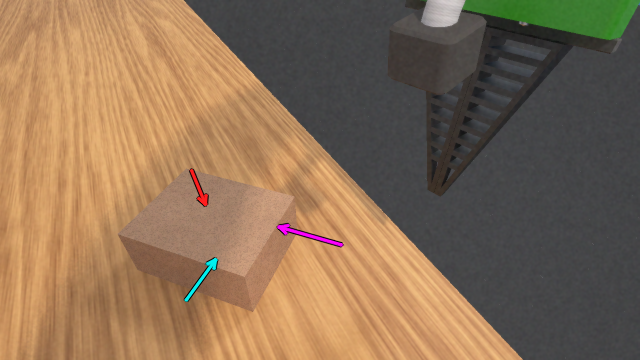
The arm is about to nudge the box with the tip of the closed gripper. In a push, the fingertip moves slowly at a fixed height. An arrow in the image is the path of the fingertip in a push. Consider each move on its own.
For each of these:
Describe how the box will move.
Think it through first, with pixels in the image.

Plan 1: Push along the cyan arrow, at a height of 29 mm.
Center of mass: (216, 233)
Path: (186, 300) to (215, 259)
Looking along the push, its line passes 18 mm right of the center of mass.
Pushing on the right turns it counterclockwise.
Answer: It slides, and turns counterclockwise by about 10° (seen from above).

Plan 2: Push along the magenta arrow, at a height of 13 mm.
Center of mass: (216, 233)
Path: (341, 244) to (279, 227)
Looking along the push, its line passes 32 mm right of the center of mass.
Pushing on the right turns it counterclockwise.
Answer: It slides, and turns counterclockwise by about 10° (seen from above).
